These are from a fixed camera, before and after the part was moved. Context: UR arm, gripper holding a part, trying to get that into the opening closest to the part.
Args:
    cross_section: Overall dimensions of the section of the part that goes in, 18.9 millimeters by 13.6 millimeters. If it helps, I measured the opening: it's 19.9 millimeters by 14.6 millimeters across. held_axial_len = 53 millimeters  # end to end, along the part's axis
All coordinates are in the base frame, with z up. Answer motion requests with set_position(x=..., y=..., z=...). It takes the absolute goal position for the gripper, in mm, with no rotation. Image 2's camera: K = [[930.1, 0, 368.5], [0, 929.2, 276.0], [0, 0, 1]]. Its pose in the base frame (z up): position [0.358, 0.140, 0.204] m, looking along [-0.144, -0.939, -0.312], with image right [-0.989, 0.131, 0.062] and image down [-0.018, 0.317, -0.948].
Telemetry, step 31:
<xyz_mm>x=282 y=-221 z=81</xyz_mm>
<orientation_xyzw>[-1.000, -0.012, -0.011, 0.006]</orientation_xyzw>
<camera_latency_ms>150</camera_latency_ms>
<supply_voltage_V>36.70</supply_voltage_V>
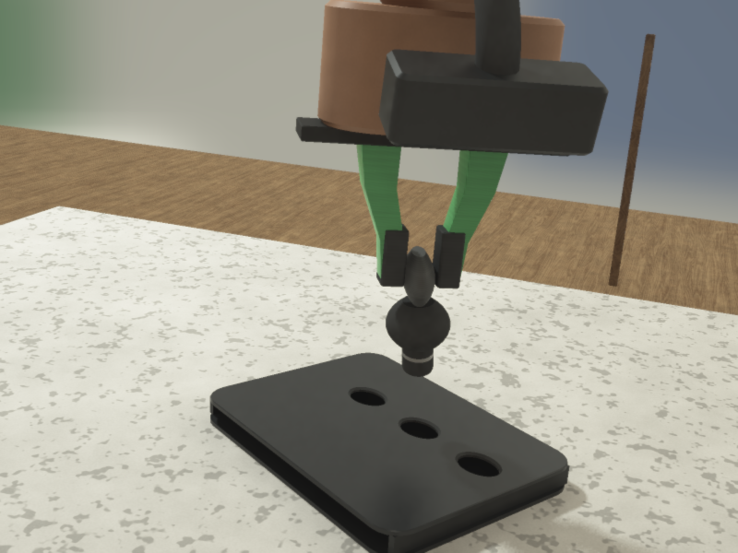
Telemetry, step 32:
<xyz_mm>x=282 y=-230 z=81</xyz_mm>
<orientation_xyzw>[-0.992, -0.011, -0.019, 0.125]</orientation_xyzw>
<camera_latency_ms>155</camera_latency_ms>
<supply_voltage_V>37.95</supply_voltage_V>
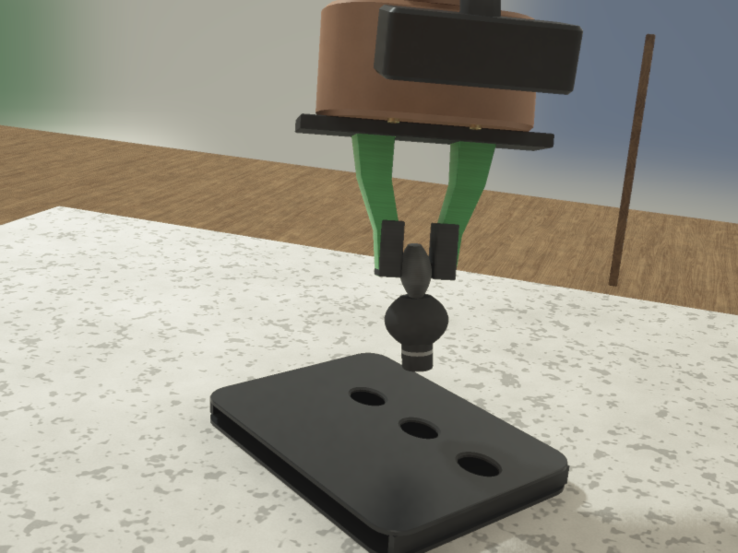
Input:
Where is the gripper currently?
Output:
x=282 y=-230 z=81
